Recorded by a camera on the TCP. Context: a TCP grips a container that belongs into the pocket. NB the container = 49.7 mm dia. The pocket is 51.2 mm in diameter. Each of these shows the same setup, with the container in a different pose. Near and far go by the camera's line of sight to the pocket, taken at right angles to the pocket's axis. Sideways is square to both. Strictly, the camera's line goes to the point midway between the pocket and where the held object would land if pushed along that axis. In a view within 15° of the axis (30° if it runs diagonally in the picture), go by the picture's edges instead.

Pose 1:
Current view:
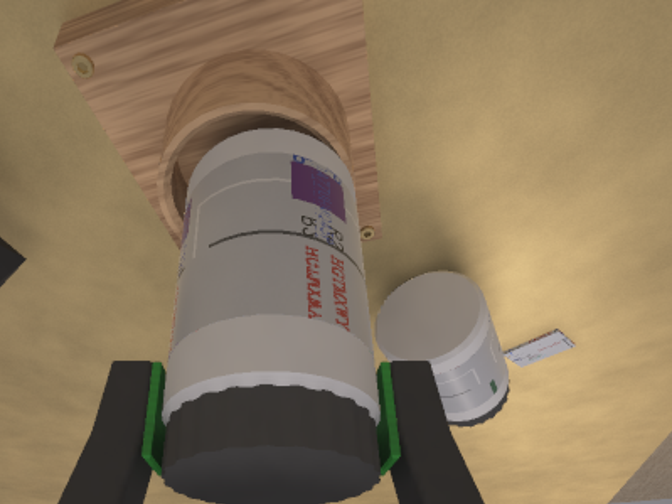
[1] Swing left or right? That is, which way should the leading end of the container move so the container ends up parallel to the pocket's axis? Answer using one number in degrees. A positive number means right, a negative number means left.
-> 0.0
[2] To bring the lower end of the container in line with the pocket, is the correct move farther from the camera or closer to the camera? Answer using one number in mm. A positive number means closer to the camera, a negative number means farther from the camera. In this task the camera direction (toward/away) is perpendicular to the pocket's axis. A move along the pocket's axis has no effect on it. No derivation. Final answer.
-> -0.3
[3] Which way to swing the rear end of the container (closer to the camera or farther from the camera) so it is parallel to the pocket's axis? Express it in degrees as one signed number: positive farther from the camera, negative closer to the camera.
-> 0.0

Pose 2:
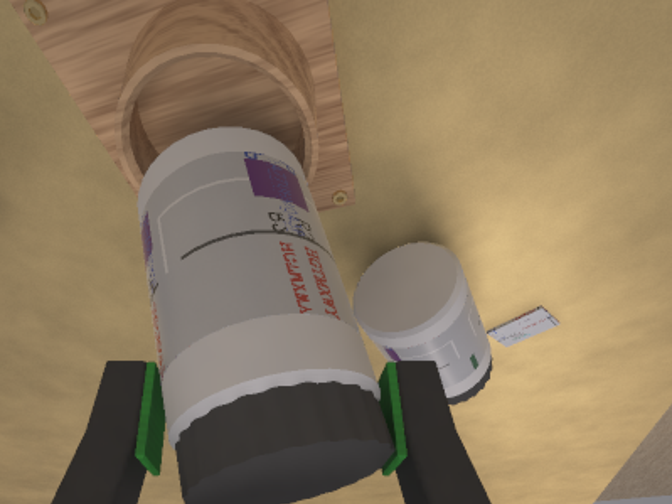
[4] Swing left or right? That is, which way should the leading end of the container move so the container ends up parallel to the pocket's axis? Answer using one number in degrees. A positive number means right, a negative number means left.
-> +12.4
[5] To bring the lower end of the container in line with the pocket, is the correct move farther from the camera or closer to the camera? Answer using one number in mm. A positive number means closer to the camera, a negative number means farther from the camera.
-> +6.2

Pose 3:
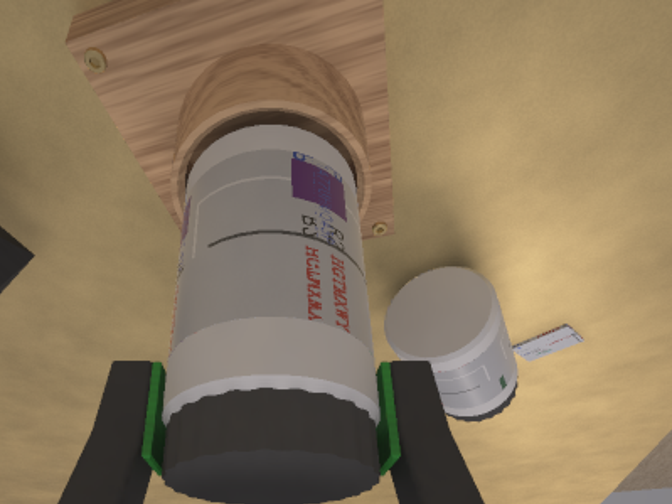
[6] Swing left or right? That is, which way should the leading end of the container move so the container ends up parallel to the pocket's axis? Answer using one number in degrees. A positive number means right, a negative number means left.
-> 0.0
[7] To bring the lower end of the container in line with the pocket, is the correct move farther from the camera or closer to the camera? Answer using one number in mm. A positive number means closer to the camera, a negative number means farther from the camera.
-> 0.0
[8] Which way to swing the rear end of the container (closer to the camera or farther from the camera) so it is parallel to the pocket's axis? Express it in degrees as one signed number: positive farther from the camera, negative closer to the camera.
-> 0.0

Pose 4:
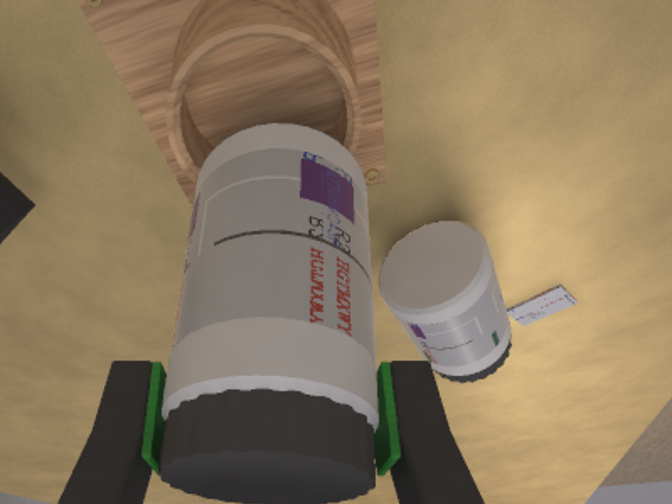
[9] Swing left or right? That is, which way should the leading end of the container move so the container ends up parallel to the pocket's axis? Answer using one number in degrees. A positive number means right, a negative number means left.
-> -2.7
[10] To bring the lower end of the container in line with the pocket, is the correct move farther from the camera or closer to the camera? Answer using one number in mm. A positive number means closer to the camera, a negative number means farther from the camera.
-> +4.7
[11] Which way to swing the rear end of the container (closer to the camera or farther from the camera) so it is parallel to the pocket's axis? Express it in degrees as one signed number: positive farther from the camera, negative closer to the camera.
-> 0.0

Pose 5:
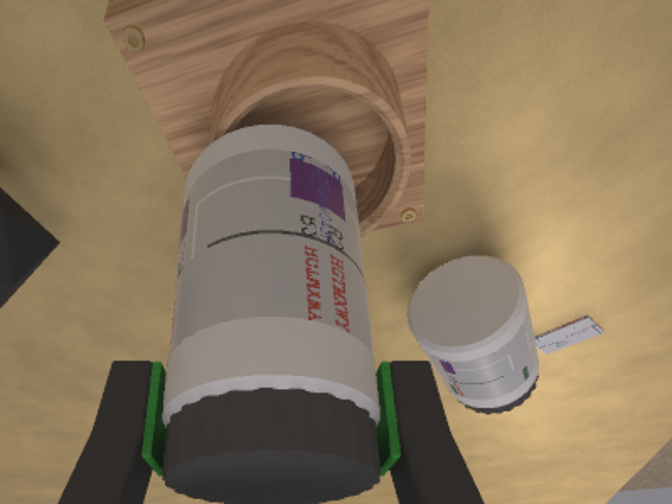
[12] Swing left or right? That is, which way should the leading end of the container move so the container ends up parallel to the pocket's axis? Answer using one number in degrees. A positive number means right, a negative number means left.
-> +0.4
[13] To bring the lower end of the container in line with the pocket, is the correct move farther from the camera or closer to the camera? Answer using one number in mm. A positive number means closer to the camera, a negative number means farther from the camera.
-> +2.7
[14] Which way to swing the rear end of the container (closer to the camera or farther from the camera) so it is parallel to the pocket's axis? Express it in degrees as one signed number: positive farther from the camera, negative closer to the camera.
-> 0.0

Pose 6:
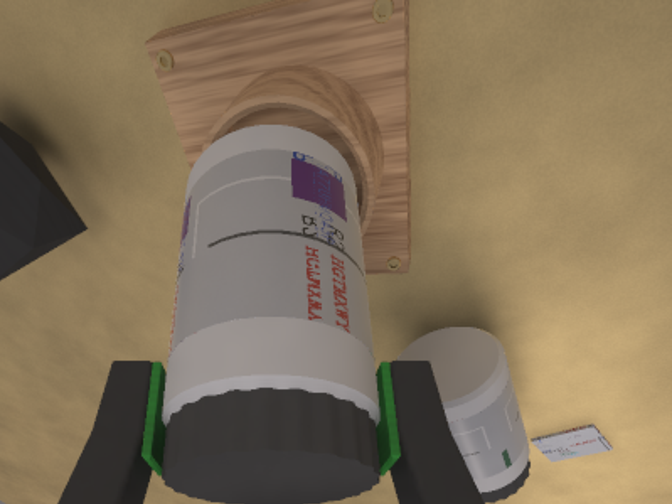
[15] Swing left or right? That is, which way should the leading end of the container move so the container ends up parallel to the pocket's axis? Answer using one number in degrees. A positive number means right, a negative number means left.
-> +18.8
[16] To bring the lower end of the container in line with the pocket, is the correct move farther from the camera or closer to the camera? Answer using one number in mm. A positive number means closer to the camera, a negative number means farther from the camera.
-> -6.2
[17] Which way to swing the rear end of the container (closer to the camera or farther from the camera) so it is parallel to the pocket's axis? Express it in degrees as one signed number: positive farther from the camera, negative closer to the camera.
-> -4.6

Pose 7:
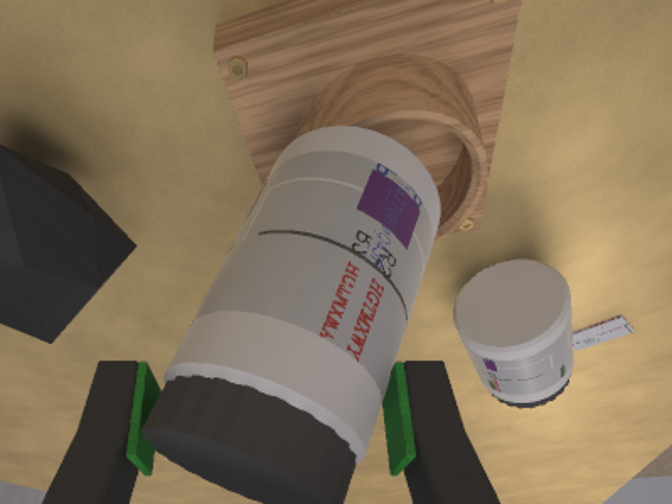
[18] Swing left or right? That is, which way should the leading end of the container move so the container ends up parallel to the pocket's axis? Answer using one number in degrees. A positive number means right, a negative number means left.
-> -19.7
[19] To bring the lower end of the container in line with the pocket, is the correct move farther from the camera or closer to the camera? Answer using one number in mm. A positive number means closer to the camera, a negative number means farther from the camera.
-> -12.8

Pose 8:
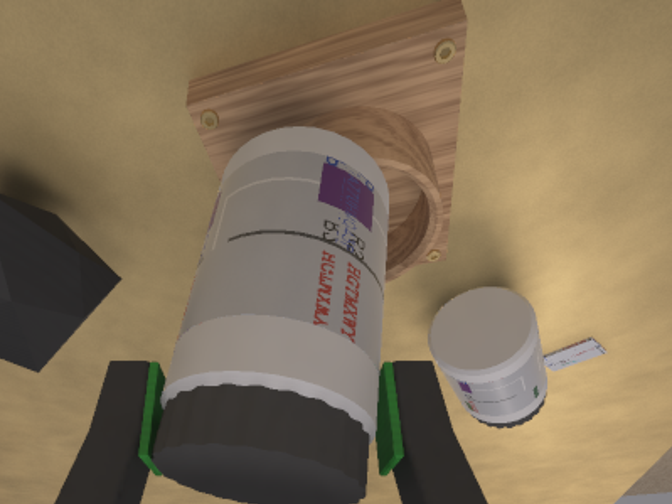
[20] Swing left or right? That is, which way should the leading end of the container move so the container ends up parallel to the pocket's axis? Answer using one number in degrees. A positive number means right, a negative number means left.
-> -8.5
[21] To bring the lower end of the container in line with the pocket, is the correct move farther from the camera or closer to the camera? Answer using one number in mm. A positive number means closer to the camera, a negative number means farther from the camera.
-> -21.8
